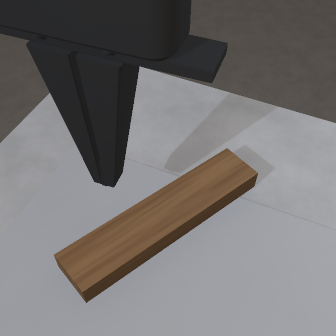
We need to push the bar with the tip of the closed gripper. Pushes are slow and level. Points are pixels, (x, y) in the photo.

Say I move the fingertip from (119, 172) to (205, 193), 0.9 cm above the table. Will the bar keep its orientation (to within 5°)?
No
